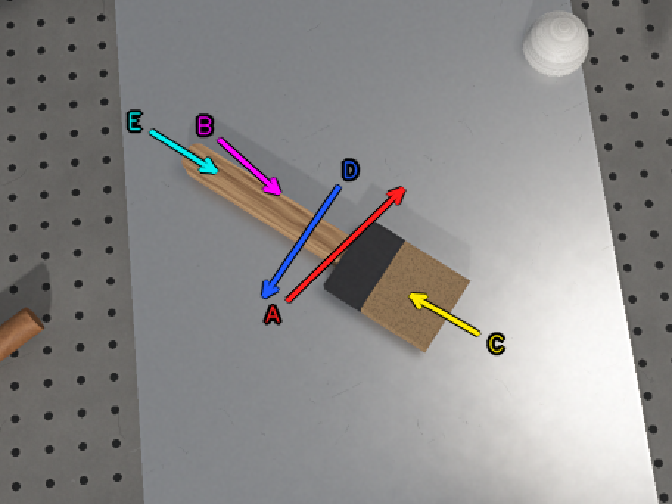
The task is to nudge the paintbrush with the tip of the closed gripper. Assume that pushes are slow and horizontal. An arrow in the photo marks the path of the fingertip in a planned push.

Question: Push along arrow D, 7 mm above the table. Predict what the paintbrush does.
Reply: It slides, and turns counterclockwise by about 40° (seen from above).
